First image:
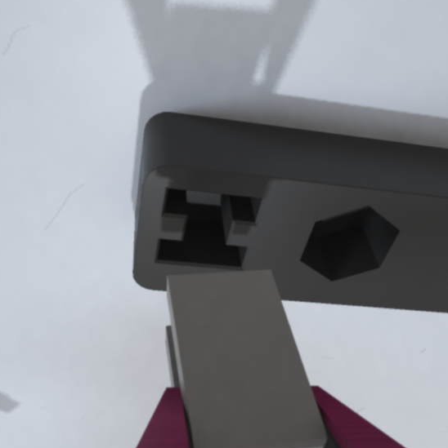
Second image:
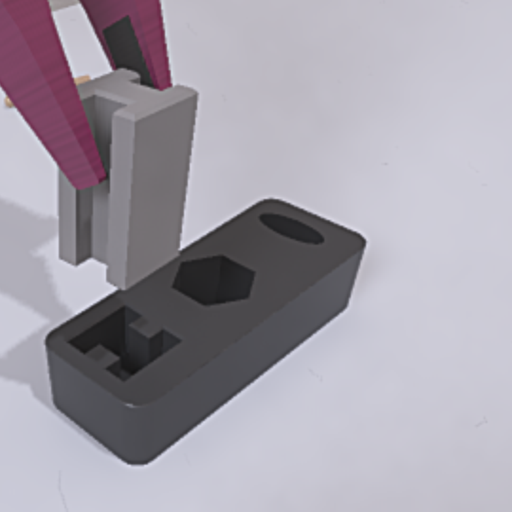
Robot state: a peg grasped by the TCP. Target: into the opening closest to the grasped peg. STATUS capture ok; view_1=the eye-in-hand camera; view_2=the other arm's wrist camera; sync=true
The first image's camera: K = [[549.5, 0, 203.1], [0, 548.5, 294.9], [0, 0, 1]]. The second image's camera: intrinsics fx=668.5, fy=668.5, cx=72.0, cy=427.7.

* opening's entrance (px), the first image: [207, 232]
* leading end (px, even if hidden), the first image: [214, 304]
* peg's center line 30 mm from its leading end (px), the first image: [239, 413]
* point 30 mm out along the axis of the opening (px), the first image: [215, 313]
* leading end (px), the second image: [118, 259]
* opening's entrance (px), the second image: [124, 339]
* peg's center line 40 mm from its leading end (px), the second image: [126, 108]
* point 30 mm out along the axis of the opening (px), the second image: [123, 256]
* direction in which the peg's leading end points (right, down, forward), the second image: [0.00, 0.71, 0.71]
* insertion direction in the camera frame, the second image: [0.07, 0.66, 0.75]
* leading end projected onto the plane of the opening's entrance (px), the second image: [120, 338]
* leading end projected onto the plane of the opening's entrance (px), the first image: [206, 228]
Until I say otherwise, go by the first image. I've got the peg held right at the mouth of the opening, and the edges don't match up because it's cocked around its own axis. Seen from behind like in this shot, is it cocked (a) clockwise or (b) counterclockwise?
b
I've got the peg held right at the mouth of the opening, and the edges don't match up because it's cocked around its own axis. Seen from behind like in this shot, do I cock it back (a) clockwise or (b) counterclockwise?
a
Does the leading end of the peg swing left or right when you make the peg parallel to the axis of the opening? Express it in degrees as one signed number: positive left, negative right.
-5
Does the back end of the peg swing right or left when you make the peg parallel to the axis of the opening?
left
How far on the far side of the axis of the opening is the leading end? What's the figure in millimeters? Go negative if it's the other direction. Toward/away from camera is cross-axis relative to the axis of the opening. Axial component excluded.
-1
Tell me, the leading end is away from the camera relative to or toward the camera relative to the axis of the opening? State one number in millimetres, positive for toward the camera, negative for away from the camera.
1
